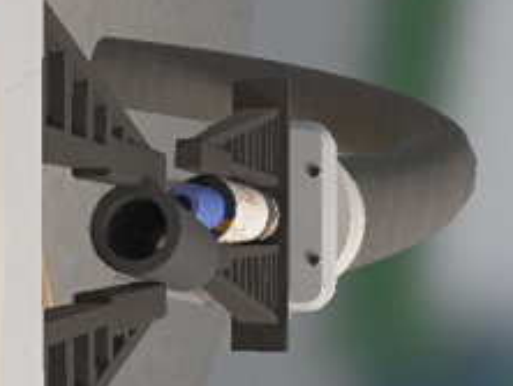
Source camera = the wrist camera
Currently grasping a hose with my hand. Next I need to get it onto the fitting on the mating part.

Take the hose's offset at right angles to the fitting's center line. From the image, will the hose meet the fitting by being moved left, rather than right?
Yes

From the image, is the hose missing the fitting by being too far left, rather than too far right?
No

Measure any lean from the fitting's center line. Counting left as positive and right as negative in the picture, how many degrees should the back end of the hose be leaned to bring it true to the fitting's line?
3.1°

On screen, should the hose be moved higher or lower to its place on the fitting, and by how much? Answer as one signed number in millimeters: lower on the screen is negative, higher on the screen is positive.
+12.2 mm

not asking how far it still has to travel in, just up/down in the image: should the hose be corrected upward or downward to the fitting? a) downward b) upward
b

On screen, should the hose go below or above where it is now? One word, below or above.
above

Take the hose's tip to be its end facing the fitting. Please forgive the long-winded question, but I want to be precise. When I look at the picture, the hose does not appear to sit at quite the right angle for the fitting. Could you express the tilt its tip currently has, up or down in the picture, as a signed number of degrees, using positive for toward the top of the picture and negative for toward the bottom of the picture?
-7.1°

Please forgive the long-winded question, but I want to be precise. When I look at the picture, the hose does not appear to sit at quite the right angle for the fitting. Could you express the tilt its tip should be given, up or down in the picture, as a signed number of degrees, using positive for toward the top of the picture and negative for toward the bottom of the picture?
+7.1°
